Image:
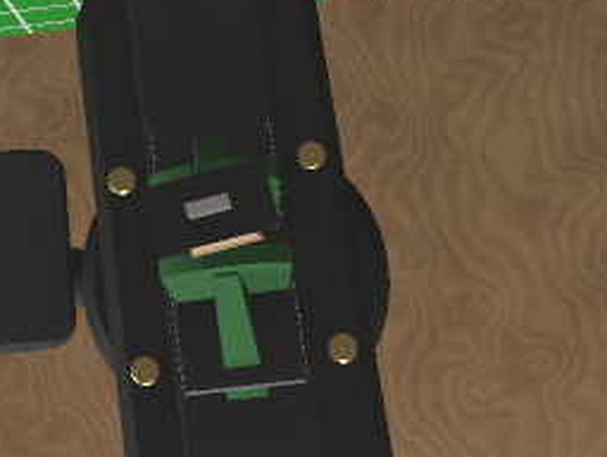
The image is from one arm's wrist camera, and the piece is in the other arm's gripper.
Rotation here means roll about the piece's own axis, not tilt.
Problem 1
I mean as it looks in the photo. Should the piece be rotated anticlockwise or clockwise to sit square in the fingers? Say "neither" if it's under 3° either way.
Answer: Clockwise

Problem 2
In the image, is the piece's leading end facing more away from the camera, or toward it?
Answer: Toward

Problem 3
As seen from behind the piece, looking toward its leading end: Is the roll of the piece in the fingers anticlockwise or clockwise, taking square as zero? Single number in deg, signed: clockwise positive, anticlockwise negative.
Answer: 7

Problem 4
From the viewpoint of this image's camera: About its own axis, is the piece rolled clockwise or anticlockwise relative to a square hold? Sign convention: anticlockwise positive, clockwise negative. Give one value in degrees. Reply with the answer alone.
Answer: 7
